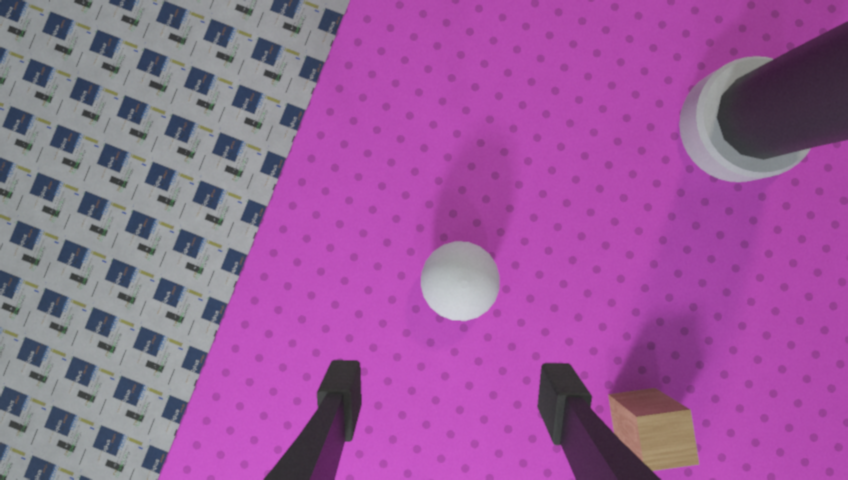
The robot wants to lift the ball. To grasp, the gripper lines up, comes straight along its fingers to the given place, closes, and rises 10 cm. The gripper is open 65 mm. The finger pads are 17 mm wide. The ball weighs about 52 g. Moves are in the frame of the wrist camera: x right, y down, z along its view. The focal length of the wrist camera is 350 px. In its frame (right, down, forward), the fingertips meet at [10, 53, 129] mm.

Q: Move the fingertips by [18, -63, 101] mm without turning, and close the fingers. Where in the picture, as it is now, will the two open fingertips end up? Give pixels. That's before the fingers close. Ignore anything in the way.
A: [415, 224] and [515, 225]

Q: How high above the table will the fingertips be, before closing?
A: 45 mm

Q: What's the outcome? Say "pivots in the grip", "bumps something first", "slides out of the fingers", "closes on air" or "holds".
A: closes on air

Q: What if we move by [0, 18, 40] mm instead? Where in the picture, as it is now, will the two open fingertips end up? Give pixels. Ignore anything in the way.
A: [376, 387] and [511, 389]

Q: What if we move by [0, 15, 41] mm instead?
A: [376, 380] and [510, 382]

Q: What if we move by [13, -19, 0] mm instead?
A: [396, 331] and [573, 333]

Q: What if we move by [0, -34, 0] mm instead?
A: [361, 290] and [538, 292]
